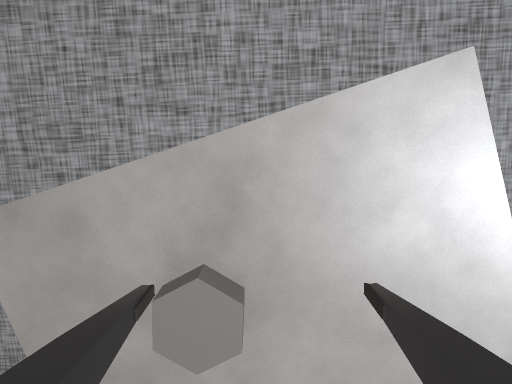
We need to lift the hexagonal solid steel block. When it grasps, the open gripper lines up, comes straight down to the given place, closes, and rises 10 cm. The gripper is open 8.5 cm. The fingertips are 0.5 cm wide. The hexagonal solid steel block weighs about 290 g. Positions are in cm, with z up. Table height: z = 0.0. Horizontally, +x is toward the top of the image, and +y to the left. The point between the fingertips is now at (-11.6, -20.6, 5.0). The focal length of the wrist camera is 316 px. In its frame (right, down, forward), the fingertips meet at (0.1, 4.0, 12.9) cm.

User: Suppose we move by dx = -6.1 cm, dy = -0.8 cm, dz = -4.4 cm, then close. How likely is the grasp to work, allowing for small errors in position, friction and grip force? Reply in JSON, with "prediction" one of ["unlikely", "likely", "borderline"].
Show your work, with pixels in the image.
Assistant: Open fingertips: (197, 355) and (346, 354)
Their height above the table: 0.6 cm
Way in: a finger hits the hexagonal solid steel block at (191, 368).
Answer: {"prediction": "unlikely"}

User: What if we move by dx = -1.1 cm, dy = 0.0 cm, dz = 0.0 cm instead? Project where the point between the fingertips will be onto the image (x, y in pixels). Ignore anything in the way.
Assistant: (259, 314)

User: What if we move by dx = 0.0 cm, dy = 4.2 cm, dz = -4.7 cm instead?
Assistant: (182, 251)

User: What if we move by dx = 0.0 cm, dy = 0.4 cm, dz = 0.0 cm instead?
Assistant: (248, 289)

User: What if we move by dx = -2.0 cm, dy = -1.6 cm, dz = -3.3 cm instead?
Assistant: (290, 298)

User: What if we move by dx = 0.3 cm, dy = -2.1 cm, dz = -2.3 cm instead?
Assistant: (303, 261)

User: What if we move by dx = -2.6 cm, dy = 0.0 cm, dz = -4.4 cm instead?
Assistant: (258, 298)
